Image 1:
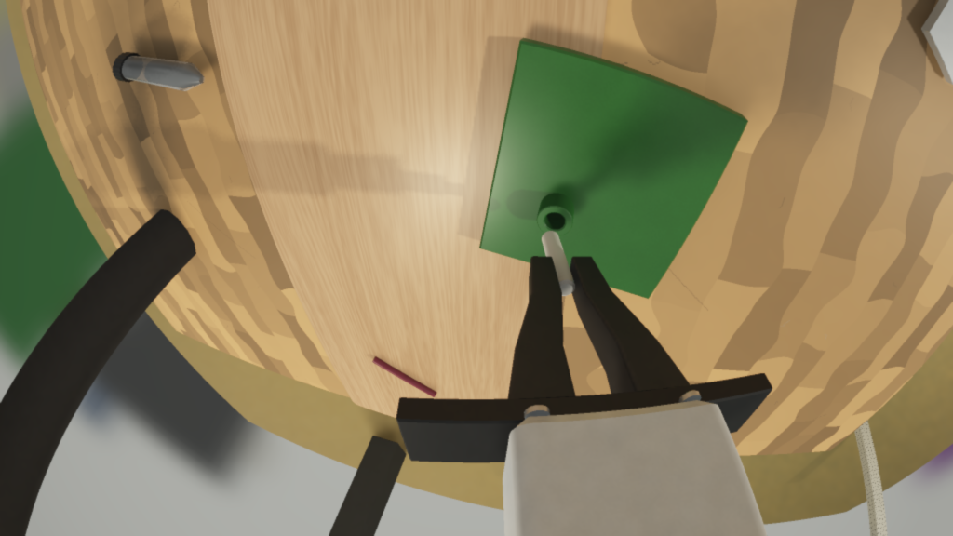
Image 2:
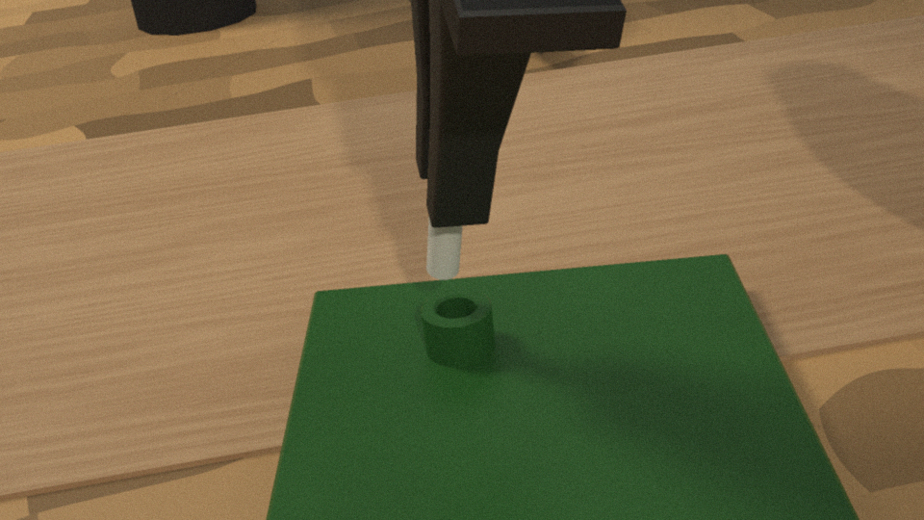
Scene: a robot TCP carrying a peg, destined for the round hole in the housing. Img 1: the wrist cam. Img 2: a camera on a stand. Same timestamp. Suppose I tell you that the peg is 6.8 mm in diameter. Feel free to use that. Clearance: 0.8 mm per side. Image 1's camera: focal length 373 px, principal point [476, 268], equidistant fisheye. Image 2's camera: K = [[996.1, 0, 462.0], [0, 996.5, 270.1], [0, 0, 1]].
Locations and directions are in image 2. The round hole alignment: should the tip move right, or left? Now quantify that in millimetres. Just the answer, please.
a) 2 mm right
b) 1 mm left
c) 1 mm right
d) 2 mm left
a
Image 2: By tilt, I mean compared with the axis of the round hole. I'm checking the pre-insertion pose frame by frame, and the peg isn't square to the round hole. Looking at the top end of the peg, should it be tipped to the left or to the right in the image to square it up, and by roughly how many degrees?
To the left, about 8°
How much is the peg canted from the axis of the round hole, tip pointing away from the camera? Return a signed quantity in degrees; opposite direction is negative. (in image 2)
15
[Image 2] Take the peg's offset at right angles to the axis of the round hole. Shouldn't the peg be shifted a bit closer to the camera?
Yes
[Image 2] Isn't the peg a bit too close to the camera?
No
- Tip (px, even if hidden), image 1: [549, 236]
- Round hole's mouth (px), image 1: [554, 221]
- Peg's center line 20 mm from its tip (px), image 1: [558, 266]
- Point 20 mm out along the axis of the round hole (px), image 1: [549, 252]
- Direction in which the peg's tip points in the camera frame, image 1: [0.00, -0.59, 0.81]
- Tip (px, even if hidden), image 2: [442, 271]
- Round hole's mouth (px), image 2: [455, 306]
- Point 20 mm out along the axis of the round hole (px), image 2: [445, 222]
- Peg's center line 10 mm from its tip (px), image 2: [444, 236]
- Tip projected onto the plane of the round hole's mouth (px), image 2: [446, 305]
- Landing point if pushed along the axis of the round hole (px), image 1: [551, 225]
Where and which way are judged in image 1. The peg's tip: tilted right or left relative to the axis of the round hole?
Left
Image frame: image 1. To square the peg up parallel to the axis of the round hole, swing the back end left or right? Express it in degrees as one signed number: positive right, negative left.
-15
